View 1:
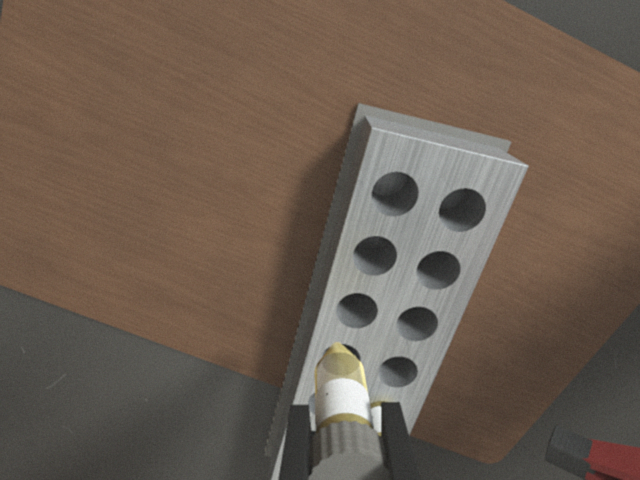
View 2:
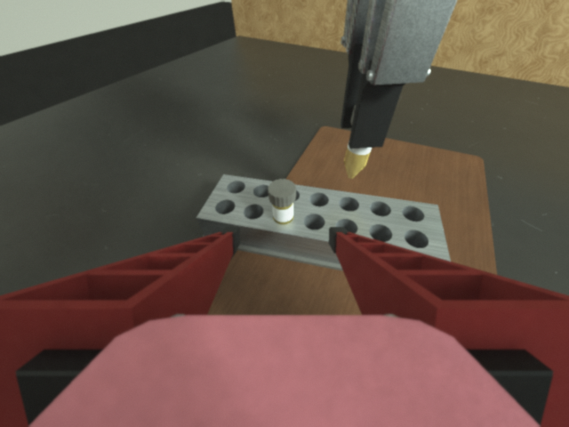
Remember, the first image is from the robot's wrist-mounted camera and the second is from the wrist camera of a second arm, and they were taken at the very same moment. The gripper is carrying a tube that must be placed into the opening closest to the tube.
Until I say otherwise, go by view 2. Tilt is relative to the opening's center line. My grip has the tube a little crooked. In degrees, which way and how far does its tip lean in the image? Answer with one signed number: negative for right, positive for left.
3°
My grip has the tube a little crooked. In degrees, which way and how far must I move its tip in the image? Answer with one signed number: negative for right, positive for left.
-3°
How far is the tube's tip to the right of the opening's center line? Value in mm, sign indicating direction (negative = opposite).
-3.9
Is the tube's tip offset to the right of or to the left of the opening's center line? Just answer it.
left
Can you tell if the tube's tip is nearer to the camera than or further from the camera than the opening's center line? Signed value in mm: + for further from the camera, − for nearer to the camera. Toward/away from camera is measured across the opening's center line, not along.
+8.7
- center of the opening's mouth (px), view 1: [356, 311]
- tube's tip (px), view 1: [336, 346]
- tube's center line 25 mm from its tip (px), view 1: [340, 390]
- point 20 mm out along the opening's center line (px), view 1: [360, 338]
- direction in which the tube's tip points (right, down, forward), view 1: [0.00, -0.36, 0.93]
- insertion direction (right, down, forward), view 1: [0.04, -0.40, 0.92]
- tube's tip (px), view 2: [350, 176]
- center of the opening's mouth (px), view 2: [348, 204]
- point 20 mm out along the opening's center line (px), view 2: [352, 187]
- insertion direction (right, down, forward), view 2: [0.03, 0.66, 0.75]
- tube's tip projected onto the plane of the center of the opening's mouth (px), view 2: [346, 196]
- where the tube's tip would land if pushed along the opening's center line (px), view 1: [335, 312]
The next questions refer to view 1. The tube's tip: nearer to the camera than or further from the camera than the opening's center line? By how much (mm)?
further, 0.1 mm
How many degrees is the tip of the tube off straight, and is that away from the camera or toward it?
2°, away from the camera
